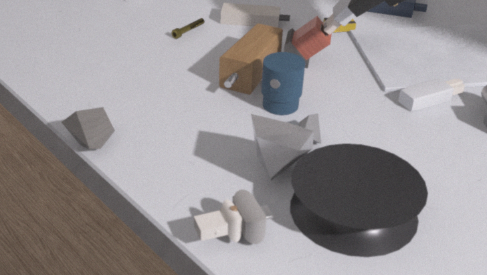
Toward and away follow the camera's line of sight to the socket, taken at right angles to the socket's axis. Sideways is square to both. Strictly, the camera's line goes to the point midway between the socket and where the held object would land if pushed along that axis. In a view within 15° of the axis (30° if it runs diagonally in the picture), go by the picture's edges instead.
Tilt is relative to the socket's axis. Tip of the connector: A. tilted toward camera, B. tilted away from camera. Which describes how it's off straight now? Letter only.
B
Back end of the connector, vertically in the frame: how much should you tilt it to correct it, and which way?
10.0°, down
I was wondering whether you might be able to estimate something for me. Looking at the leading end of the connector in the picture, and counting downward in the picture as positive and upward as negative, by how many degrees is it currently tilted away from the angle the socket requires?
+10.0°
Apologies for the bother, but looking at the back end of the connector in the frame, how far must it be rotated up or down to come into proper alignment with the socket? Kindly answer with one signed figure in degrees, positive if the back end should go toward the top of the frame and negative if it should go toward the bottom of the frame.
-10.0°
